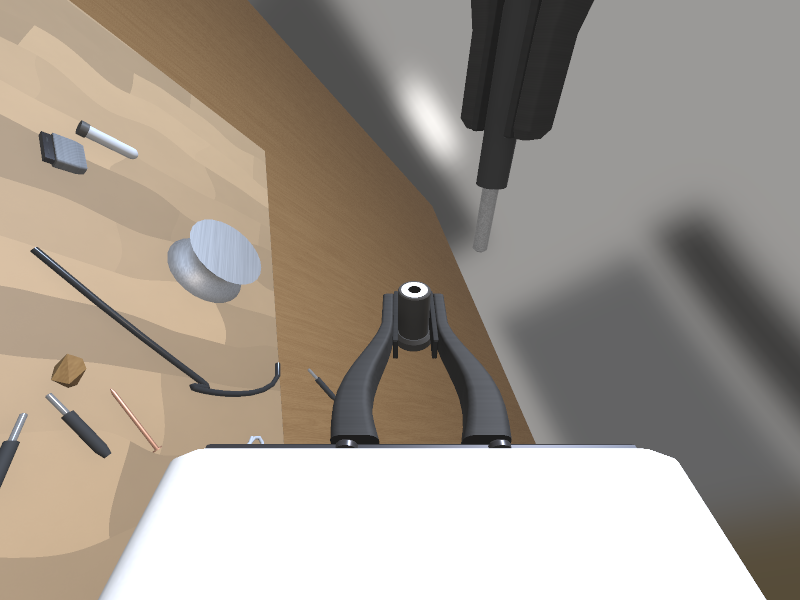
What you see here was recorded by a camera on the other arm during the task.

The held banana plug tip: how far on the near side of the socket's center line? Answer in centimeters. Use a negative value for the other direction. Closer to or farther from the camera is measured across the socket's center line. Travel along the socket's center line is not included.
1.25
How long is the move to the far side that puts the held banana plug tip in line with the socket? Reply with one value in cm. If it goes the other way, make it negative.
1.25
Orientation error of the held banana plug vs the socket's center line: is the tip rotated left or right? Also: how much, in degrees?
Left, 1°
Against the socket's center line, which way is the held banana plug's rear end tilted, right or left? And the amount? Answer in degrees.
Right, 1°
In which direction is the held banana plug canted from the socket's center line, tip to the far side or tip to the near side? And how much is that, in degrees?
Near side, 1°
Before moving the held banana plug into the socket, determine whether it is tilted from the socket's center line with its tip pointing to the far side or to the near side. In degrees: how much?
Near side, 1°
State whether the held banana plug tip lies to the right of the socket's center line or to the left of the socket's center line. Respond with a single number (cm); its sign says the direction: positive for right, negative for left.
1.89
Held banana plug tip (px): [479, 249]
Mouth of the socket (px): [414, 289]
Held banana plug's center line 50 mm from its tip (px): [522, 15]
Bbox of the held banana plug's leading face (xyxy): [474, 247, 484, 252]
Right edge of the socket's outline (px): [420, 290]
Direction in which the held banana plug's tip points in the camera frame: [-0.02, 0.80, 0.59]
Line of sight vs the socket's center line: 55°
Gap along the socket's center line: 2.42 cm
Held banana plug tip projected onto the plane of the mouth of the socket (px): [468, 317]
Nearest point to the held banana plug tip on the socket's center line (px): [416, 226]
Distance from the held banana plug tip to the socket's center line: 2.27 cm
